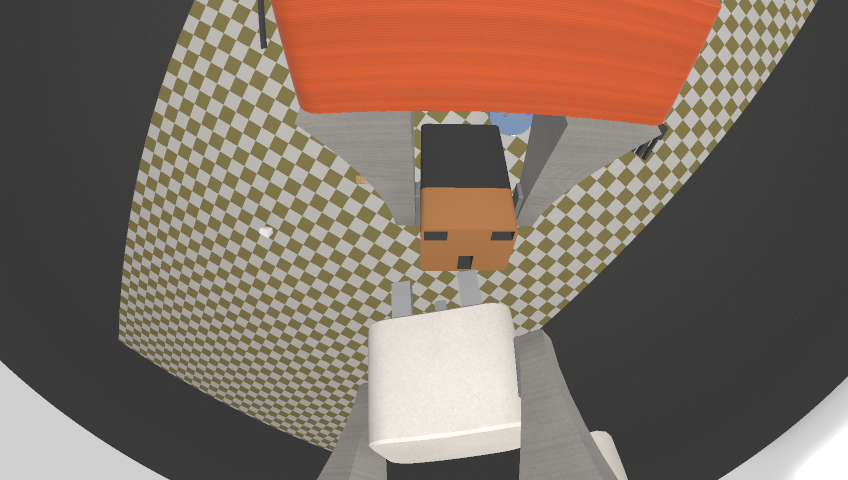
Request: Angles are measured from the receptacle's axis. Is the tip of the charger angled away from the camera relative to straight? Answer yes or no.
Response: yes
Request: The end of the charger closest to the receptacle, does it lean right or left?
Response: It leans left.
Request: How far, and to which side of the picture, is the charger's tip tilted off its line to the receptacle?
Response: 4.8° to the left
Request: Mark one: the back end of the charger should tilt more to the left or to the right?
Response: left
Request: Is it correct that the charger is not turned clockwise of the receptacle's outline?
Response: Yes
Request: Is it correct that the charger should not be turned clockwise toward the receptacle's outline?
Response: No
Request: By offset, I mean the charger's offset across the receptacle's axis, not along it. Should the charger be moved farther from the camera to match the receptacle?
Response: No
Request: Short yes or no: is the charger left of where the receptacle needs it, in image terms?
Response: Yes
